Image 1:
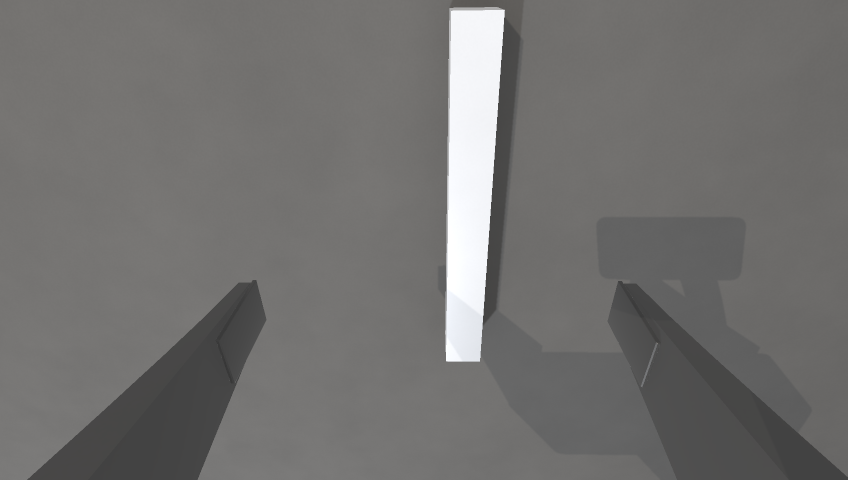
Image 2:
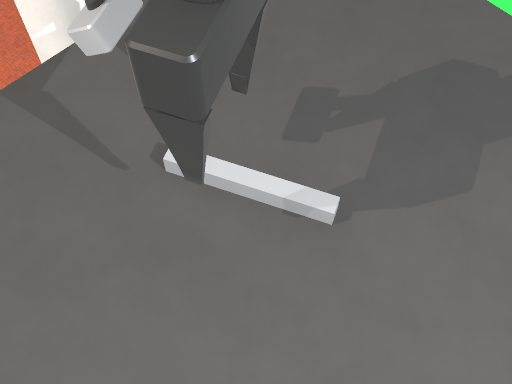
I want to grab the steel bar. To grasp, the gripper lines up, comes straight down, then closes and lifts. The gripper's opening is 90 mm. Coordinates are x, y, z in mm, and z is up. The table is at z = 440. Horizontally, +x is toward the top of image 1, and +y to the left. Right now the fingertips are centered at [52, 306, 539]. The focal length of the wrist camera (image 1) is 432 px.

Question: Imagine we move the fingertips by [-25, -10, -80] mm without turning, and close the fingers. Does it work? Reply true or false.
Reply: true

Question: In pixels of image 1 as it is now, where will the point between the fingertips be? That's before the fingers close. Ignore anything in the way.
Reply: [457, 231]

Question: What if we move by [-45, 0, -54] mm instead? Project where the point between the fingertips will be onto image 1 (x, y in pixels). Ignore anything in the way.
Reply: [433, 305]

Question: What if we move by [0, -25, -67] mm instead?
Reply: [499, 193]

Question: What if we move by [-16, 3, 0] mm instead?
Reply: [424, 347]

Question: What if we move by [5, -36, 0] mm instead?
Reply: [581, 287]
